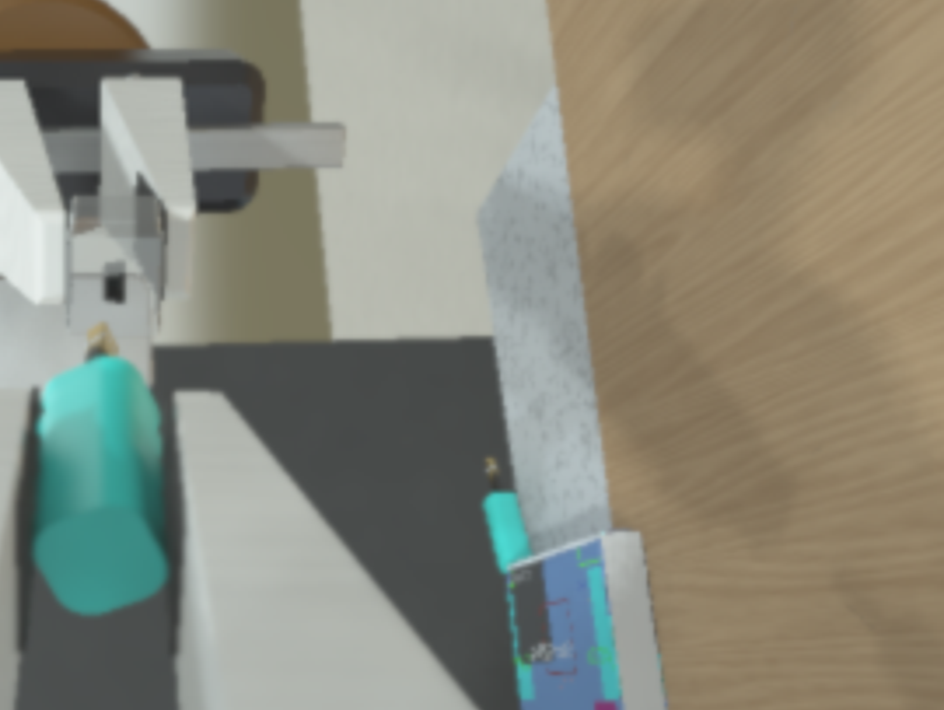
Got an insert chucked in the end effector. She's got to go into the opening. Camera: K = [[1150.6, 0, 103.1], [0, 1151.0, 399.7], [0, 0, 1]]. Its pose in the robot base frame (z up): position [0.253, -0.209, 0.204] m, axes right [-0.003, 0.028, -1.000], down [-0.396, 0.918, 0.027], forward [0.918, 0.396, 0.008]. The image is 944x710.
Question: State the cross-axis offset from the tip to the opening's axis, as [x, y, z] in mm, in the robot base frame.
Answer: [0.0, 1.3, -1.7]

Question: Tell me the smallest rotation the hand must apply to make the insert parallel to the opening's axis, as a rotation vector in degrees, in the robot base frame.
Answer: [0, 0, 2]

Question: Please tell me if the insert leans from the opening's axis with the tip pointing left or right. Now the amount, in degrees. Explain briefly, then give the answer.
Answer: Tip at (101, 338)
50 mm back along its center line: (100, 550)
If it were straight, that would be at (97, 533)
The difference has a component of 3.4 px right
At about 9.97 px/mm, that's 3.4 / 9.97 = 0.3 mm
Its tail end leans asin(0.3 / 50) = 0° that way
=> 0 deg

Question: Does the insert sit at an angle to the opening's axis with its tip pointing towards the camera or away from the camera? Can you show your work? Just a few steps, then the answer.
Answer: If it were straight, the insert would be seen about 23° from end-on
It's seen about 25° from end-on
Its tail end leans 25 - 23 = 2° away from the camera, so its tip points towards the camera
=> Towards

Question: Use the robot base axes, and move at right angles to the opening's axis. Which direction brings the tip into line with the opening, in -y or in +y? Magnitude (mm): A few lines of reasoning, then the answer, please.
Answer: Move right ≈ 1.7 mm, along [-0.01, 0.04, -1.00]
Move away from the camera ≈ 1.2 mm, along [0.05, 1.00, 0.04]
y: 1.7 × 0.04 + 1.2 × 1.0 = 1.3 mm
=> +y, 1.3 mm

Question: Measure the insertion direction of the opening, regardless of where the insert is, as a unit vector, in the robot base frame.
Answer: [1.00, -0.05, -0.01]

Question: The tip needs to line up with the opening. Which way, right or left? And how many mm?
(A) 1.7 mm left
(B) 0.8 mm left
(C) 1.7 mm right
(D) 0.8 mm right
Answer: C

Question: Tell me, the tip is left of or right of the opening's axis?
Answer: Left

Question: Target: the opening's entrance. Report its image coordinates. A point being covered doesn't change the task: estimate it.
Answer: (114, 288)

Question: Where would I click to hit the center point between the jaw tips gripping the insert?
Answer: (101, 452)

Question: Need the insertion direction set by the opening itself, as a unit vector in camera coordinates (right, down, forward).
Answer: [0.01, -0.44, 0.90]

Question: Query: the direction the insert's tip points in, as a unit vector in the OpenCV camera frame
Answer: [0.00, -0.47, 0.88]

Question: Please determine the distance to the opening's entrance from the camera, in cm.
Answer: 18.2 cm

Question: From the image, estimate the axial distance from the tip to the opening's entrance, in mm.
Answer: 22.8 mm

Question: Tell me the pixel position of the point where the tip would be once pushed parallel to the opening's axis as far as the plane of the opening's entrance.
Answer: (103, 281)
